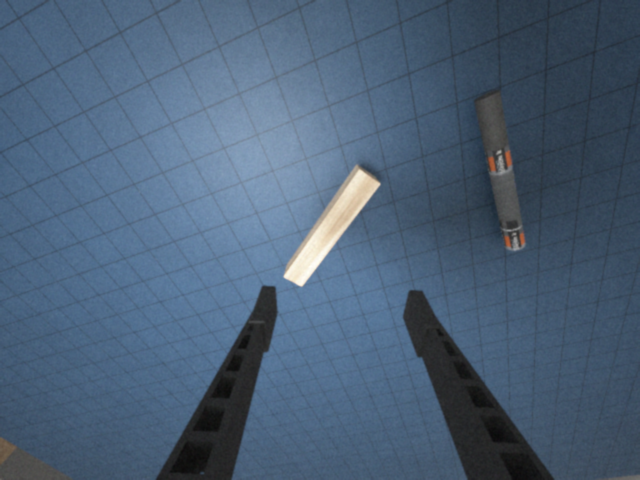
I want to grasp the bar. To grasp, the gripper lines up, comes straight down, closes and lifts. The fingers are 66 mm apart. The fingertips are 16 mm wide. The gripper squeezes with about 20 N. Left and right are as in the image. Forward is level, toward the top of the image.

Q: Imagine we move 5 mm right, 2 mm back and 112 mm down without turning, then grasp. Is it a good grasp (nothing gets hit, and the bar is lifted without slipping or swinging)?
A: Yes.

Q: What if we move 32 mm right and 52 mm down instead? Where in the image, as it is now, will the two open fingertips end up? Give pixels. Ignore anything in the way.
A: [335, 250] and [430, 253]

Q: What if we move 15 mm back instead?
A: [279, 321] and [401, 325]
